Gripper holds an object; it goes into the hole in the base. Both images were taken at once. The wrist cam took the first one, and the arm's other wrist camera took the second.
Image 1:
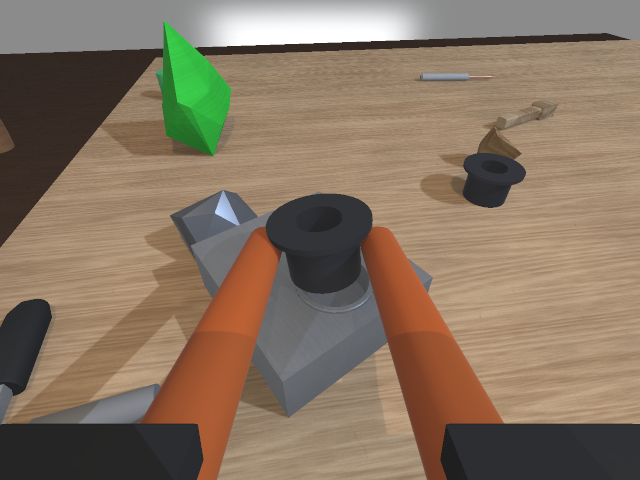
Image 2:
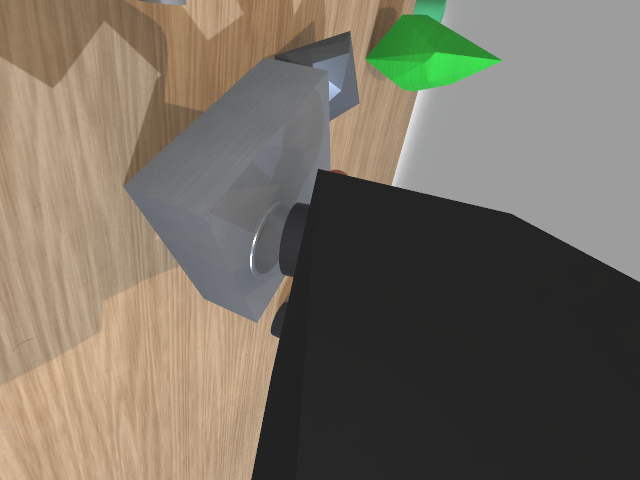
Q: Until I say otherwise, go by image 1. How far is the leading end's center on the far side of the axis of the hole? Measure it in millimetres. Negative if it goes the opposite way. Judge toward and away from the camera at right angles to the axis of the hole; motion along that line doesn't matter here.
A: -1.7
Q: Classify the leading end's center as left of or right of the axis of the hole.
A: Left
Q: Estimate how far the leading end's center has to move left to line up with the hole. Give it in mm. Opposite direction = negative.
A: -3.3
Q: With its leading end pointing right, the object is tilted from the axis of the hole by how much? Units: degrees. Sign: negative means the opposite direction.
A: 7
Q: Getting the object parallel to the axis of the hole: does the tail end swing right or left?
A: Right
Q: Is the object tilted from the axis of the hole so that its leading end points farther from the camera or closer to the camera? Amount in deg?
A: 7° closer
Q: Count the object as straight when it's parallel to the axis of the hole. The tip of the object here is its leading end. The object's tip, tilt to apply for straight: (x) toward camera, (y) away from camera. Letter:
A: y
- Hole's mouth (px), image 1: (334,278)
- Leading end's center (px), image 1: (325,268)
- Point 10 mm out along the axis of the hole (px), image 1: (335,259)
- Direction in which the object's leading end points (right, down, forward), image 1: [0.11, 0.82, 0.56]
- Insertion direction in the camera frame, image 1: [0.00, 0.75, 0.66]
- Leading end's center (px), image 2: (292,239)
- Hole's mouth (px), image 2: (274,239)
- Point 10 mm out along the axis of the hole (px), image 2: (300,249)
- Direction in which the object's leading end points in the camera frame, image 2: [-0.96, -0.19, 0.20]
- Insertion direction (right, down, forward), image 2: [-0.91, -0.32, 0.28]
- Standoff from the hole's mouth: 7.2 mm
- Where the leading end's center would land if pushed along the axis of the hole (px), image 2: (274,232)
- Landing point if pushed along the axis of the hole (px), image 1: (325,282)
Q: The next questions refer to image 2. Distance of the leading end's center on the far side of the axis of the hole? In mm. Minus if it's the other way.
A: -2.8
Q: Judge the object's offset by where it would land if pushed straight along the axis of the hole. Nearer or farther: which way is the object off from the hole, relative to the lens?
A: Nearer
